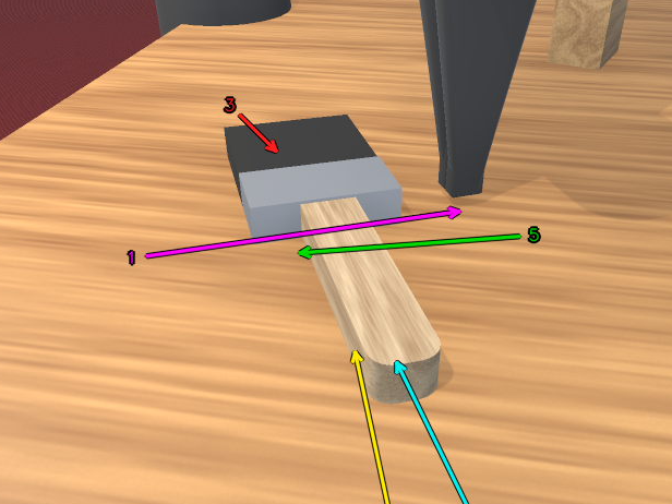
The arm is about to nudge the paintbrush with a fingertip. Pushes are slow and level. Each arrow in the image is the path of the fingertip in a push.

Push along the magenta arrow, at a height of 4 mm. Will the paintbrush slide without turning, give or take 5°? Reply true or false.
false
